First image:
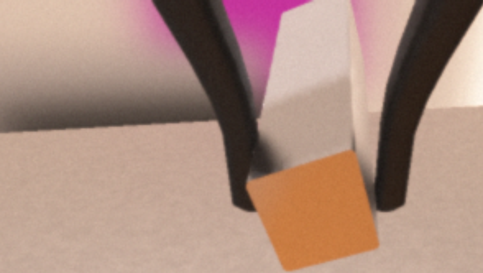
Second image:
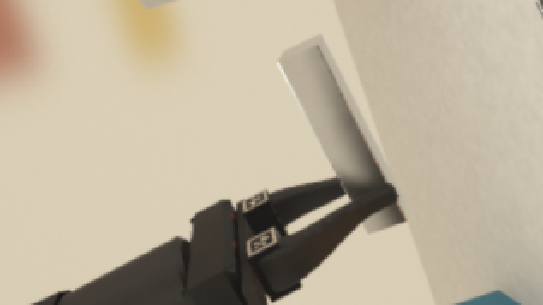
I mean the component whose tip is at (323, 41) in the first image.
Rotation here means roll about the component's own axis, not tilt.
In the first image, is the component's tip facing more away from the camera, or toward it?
away
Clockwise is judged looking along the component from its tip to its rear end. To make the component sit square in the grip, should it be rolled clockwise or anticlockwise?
anticlockwise
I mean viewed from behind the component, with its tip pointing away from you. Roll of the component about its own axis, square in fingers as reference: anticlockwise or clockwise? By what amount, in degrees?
anticlockwise, 18°
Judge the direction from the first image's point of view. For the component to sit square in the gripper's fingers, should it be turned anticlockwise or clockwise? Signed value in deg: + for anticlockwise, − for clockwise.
-18
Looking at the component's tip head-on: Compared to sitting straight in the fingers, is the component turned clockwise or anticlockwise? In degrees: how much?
clockwise, 18°
